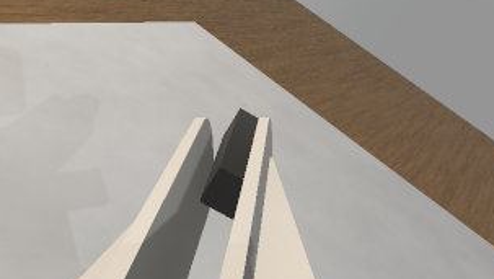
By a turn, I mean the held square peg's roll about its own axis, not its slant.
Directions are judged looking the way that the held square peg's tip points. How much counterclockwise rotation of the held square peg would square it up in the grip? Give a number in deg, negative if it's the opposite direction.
+31
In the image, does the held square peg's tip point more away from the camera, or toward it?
away
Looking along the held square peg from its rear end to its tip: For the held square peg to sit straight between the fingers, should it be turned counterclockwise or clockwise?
counterclockwise
